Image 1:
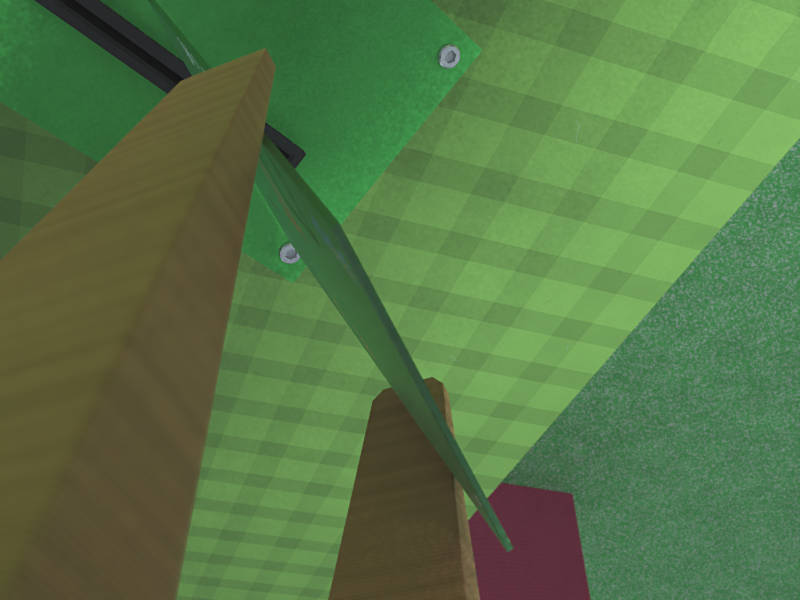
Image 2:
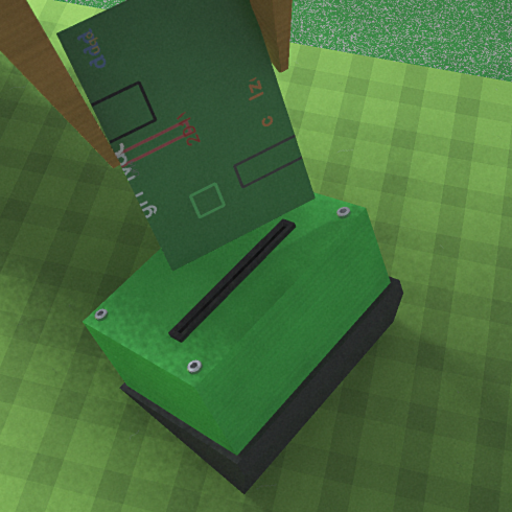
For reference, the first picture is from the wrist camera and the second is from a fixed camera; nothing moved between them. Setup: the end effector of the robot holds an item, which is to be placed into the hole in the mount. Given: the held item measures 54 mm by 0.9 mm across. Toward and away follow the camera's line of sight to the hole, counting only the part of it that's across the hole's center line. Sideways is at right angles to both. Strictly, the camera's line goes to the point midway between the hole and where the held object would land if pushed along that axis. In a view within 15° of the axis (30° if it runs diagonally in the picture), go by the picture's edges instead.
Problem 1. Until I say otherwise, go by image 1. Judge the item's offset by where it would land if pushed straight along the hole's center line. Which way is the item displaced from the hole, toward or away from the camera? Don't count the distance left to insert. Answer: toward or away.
away
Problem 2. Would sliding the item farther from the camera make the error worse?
Yes
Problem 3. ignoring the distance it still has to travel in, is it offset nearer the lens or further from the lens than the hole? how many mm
further from the lens, 9.9 mm
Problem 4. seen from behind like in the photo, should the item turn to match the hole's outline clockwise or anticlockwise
anticlockwise
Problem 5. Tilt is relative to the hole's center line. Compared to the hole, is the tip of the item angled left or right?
Left.
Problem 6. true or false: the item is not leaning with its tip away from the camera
true
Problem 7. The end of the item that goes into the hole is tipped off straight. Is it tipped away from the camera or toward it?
toward
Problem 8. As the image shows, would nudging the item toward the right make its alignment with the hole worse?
Yes
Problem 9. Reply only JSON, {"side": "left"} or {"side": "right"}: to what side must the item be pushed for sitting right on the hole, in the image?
{"side": "left"}
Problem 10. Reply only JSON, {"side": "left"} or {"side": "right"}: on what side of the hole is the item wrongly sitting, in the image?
{"side": "right"}
